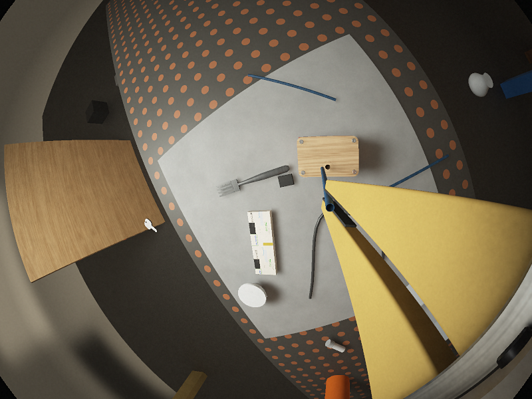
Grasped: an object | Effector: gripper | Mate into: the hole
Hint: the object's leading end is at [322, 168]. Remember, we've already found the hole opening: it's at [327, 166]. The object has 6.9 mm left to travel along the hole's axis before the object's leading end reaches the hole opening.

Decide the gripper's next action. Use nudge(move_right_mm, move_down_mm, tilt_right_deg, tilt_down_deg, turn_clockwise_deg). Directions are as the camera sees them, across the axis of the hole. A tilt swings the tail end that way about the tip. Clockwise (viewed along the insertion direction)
nudge(6.6, -1.2, 0, 0, 0)

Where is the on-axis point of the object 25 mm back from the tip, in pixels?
[323, 171]

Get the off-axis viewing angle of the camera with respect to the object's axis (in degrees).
8

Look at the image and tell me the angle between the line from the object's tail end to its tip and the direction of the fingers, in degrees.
15

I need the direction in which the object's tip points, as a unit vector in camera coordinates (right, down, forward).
[0.25, -0.28, 0.93]

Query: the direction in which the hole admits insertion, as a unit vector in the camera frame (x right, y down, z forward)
[0.25, -0.28, 0.93]

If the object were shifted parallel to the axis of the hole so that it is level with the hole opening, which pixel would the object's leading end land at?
[322, 167]
